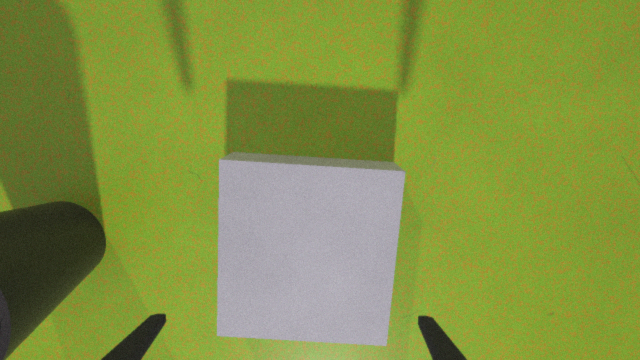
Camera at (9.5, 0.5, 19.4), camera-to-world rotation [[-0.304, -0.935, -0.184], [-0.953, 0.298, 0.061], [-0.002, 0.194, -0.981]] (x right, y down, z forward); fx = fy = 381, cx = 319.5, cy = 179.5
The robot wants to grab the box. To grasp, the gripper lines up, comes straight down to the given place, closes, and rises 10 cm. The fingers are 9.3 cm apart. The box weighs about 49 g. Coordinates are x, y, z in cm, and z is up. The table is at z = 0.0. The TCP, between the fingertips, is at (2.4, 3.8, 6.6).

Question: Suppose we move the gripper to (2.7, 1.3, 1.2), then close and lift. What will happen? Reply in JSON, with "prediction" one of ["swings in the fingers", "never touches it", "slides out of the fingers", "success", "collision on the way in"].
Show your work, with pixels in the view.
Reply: Open fingertips: (253, 240) and (438, 242)
Their height above the table: 1.2 cm
Way in: a finger hits the box at (247, 249).
Answer: {"prediction": "collision on the way in"}

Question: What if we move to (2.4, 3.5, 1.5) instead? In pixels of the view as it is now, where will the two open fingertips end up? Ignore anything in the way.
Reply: (213, 260) and (399, 261)

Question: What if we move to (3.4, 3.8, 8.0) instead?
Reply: (136, 315) and (421, 318)

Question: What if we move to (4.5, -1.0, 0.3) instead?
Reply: (286, 190) and (468, 192)

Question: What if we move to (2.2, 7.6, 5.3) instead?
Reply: (95, 330) and (323, 331)

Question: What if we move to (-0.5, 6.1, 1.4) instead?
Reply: (186, 324) and (365, 326)

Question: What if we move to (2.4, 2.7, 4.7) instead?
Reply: (208, 286) and (432, 288)
